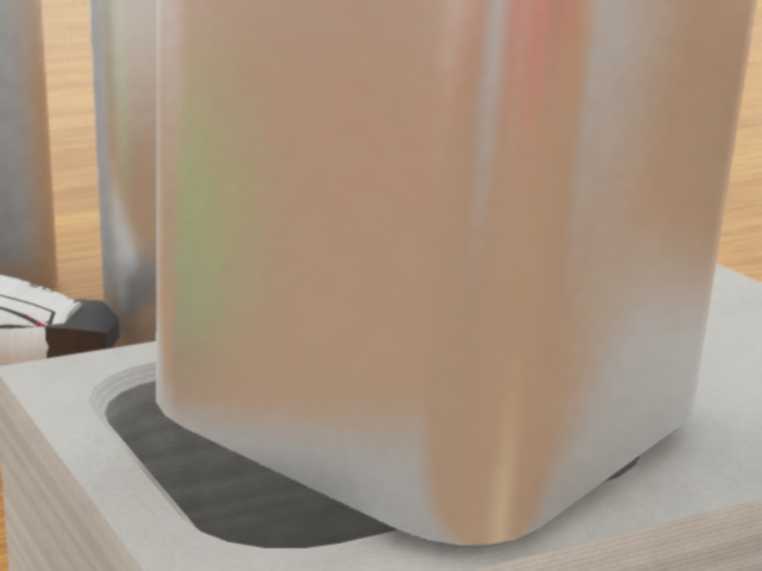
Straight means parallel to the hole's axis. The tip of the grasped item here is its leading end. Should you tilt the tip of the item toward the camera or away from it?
toward

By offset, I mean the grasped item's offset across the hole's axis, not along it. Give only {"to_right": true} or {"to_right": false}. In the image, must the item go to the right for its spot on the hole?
{"to_right": false}

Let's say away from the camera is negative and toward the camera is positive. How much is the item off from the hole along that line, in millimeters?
+4.0 mm

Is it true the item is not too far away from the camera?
Yes

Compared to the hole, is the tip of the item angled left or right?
Left.

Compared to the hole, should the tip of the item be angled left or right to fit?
Right.

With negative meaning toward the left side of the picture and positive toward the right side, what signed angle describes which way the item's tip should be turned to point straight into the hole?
+3°

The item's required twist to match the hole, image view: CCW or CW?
CW

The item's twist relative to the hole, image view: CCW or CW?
CCW

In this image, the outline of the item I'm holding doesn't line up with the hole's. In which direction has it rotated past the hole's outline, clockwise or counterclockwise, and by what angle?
Counterclockwise, 25°.
